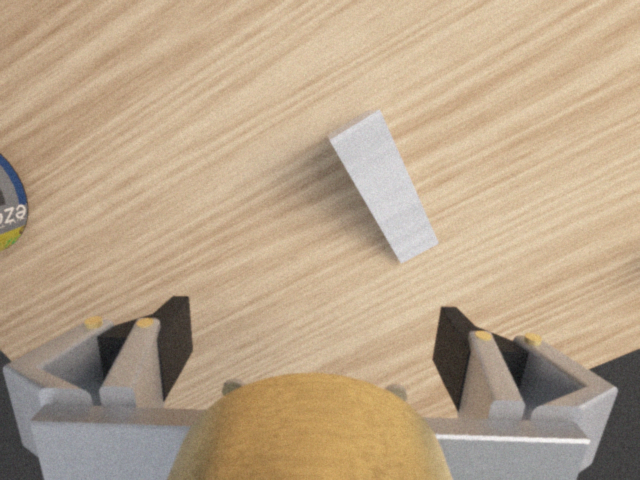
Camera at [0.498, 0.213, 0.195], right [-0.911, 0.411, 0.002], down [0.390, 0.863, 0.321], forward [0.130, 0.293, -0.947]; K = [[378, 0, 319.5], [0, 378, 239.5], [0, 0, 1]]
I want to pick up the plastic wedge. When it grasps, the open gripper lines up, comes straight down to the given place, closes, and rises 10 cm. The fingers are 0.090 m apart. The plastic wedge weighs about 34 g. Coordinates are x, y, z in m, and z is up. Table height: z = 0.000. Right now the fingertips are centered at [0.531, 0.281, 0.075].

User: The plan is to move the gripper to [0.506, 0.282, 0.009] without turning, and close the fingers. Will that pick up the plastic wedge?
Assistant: No
